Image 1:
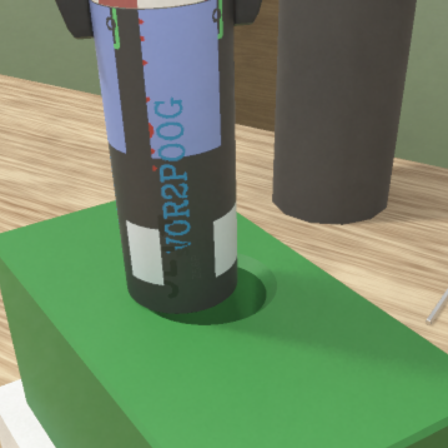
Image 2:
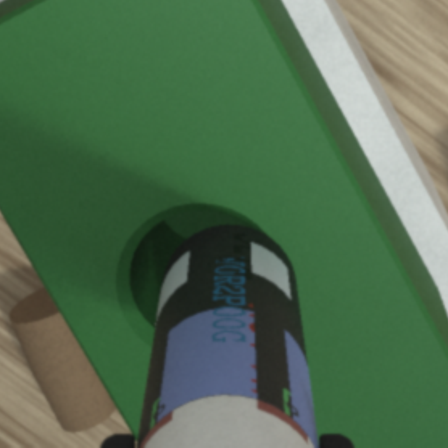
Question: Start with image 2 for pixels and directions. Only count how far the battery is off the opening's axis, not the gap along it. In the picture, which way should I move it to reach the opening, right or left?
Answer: left
